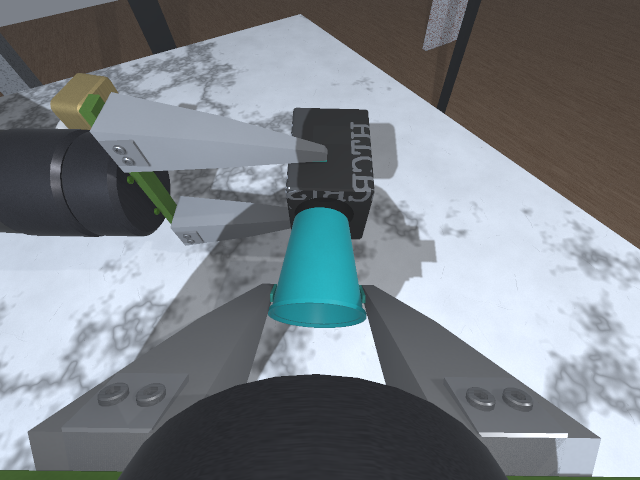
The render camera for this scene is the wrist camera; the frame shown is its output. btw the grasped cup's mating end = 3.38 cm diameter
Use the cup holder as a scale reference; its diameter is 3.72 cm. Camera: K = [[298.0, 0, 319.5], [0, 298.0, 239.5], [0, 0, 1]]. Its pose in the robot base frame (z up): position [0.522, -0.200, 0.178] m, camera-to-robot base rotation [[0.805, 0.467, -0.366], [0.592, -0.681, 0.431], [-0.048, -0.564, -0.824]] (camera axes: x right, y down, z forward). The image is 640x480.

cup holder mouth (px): (324, 215)
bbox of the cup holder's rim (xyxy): [294, 197, 353, 230]
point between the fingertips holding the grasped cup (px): (317, 287)
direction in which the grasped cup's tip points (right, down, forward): [0.04, -0.88, 0.48]
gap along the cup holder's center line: 5.3 mm
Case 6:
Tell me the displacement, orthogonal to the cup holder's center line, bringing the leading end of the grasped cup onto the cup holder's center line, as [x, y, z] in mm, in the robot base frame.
[1.5, 1.0, 0.7]
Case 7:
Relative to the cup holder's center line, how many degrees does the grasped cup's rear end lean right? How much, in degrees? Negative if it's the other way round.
-1
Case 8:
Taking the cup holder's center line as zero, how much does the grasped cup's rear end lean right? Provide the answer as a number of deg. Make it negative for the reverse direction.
-1
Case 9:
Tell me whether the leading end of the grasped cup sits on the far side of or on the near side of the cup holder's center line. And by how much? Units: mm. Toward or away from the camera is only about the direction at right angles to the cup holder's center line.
far side, 0.8 mm
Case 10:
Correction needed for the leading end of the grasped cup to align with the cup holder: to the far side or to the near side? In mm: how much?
near side, 0.8 mm
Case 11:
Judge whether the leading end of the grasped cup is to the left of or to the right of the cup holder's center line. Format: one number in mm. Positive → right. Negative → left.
-1.7
